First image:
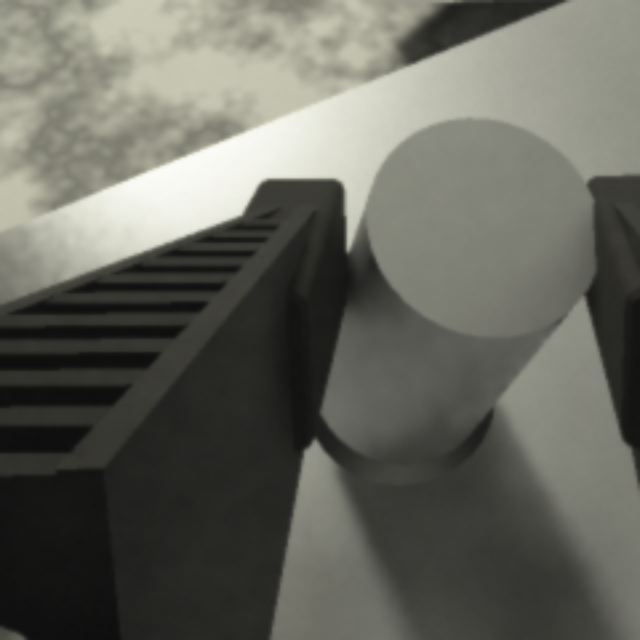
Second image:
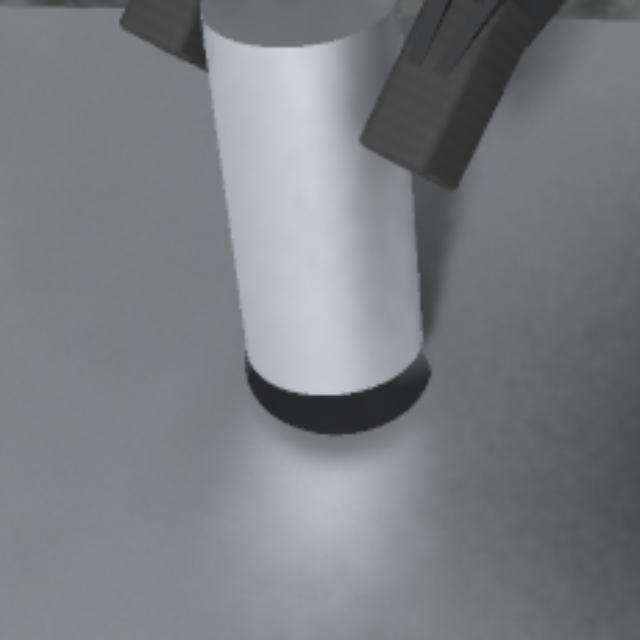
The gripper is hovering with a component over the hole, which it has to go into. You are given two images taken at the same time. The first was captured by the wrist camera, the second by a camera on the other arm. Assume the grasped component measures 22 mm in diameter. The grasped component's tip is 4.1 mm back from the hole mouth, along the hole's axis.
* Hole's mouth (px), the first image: [400, 395]
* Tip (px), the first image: [401, 376]
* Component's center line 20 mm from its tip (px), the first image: [431, 321]
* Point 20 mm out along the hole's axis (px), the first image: [399, 315]
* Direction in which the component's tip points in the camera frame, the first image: [-0.21, 0.40, 0.89]
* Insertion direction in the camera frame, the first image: [-0.03, 0.56, 0.83]
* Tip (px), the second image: [334, 341]
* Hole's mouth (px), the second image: [338, 361]
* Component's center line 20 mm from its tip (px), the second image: [320, 203]
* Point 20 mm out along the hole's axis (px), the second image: [333, 251]
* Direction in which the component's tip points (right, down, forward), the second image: [0.09, 0.72, 0.69]
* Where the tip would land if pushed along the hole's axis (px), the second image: [335, 363]
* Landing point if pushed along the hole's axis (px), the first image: [401, 392]

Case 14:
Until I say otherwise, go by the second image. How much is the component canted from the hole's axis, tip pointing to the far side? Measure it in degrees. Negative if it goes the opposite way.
-14

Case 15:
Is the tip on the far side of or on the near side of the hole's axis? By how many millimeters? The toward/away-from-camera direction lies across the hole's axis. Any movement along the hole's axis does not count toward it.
0.4 mm to the near side

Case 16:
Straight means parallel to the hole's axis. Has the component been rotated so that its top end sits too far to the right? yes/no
no

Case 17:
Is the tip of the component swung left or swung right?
It's swung right.
